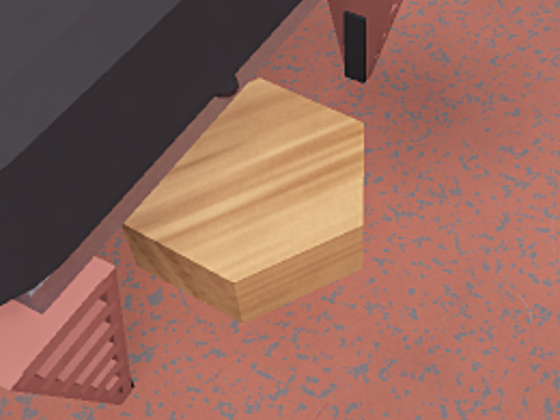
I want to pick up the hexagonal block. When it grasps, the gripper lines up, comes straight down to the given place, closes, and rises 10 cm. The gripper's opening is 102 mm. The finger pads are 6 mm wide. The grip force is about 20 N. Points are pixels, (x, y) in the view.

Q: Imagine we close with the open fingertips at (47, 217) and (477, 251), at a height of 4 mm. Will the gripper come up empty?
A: No.
